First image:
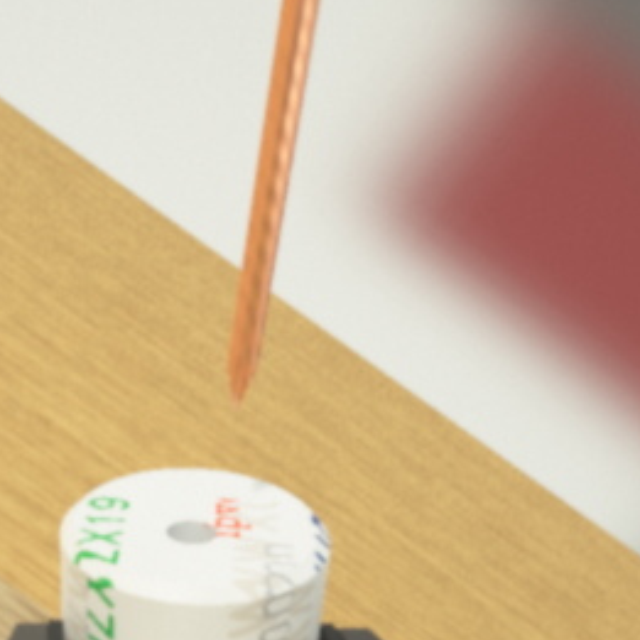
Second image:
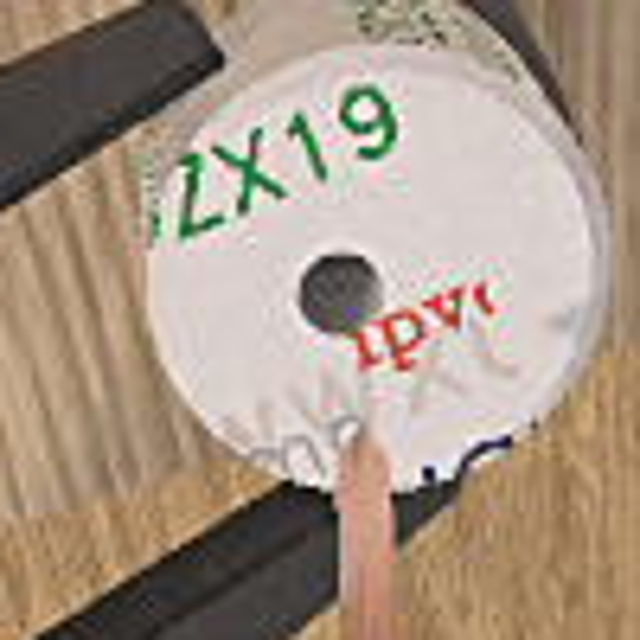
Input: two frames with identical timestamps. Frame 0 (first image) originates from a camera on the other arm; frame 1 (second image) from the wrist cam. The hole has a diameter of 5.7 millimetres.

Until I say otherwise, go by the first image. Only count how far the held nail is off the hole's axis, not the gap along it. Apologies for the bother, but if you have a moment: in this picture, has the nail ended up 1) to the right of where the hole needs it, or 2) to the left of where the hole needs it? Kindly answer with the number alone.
1

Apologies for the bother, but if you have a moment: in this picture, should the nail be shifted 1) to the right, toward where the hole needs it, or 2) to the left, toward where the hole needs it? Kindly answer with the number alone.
2

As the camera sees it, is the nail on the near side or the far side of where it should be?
the near side

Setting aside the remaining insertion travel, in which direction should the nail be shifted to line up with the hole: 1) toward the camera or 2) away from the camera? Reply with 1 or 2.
2

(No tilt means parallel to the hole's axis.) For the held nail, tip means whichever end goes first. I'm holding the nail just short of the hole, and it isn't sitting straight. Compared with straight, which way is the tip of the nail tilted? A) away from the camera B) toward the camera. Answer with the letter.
A

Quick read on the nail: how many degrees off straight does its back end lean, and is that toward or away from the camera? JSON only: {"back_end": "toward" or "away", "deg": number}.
{"back_end": "toward", "deg": 6}

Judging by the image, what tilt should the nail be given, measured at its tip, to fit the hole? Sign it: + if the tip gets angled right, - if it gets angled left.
4°

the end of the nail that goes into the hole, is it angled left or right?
left

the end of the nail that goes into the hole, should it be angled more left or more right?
right
